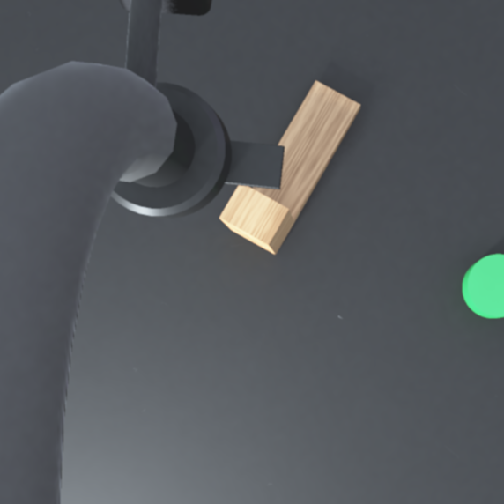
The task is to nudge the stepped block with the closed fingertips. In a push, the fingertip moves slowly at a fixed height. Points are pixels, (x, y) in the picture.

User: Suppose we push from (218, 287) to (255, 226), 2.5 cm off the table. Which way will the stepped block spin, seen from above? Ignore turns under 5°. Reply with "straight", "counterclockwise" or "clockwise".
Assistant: straight
